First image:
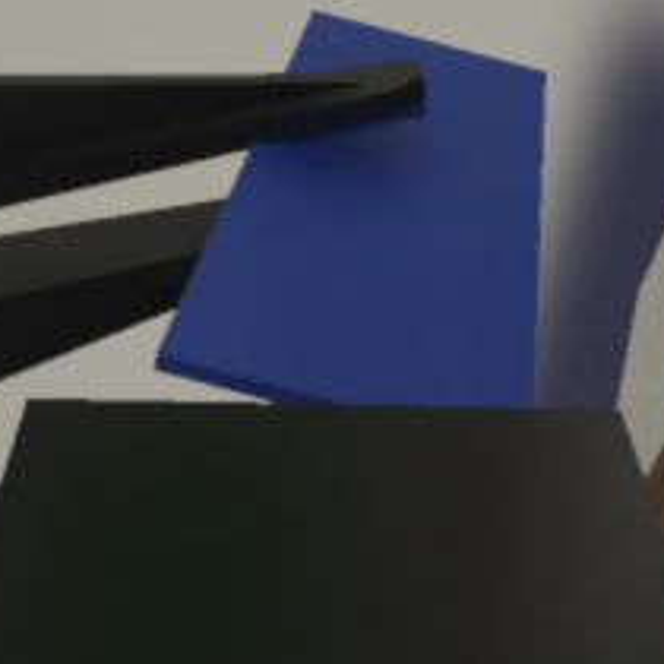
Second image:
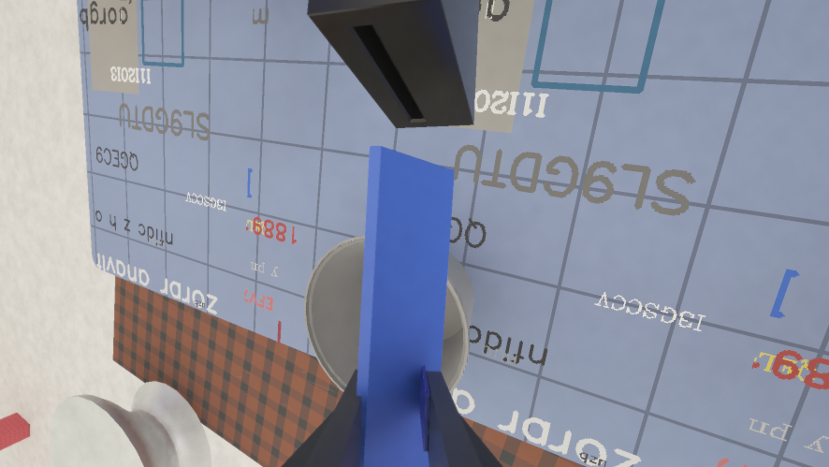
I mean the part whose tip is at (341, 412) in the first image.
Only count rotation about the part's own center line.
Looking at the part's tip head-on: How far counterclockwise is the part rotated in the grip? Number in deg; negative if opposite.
-27
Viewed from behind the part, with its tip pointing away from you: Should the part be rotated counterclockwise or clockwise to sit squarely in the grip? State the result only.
Clockwise
